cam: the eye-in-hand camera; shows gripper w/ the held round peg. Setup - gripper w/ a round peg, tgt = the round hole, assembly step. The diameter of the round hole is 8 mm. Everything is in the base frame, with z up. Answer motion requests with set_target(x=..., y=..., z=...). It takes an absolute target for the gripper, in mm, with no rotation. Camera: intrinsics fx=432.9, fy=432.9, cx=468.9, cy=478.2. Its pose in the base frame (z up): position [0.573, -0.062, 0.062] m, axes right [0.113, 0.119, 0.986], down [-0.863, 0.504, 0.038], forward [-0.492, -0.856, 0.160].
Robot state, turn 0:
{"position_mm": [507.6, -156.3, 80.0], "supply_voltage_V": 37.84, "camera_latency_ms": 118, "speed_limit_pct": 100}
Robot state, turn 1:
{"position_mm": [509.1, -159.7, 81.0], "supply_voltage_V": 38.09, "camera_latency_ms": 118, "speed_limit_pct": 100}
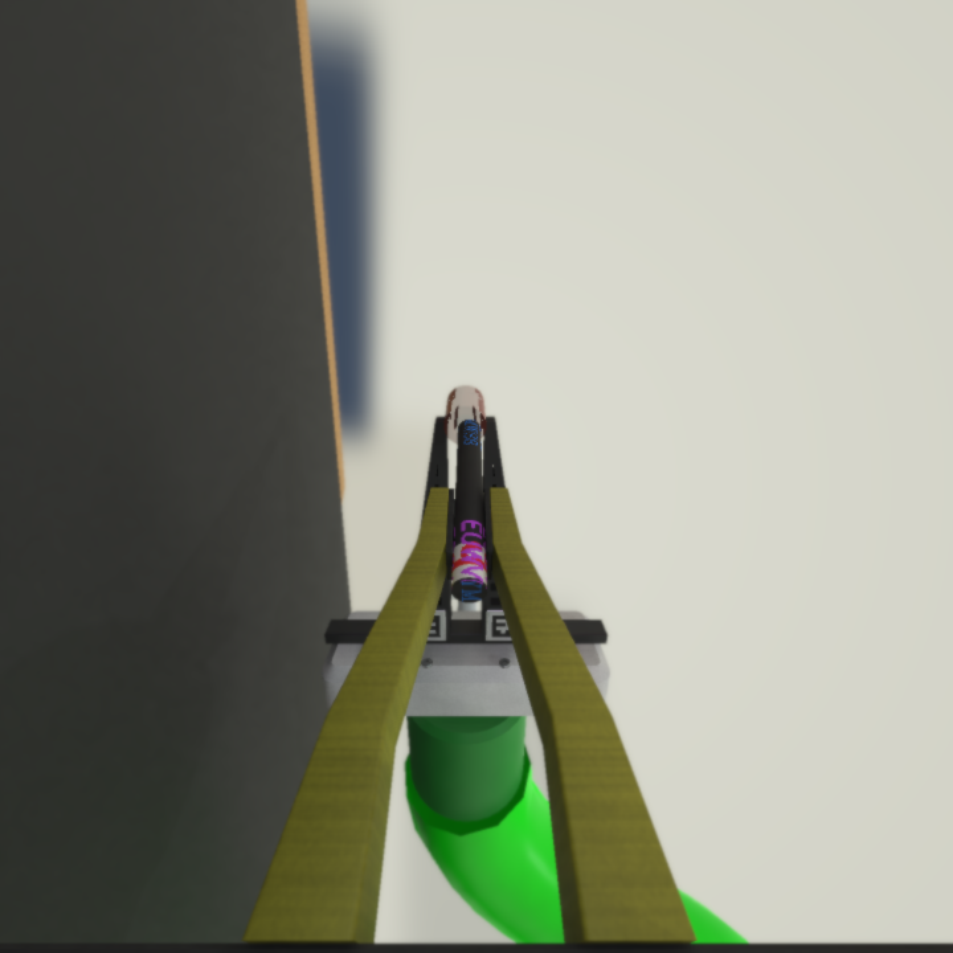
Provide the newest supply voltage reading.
38.09 V
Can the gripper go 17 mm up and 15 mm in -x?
set_target(x=494.1, y=-159.7, z=98.0)
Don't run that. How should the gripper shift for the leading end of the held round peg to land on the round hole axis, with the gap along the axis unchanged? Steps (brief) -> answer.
Now at [509.1, -159.7, 81.0]
Move by [-1.8, -0.2, -1.3]
x: 509.1 - 1.8 = 507.3
y: -159.7 - 0.2 = -159.9
z: 81.0 - 1.3 = 79.7
Final answer: set_target(x=507.3, y=-159.9, z=79.7)
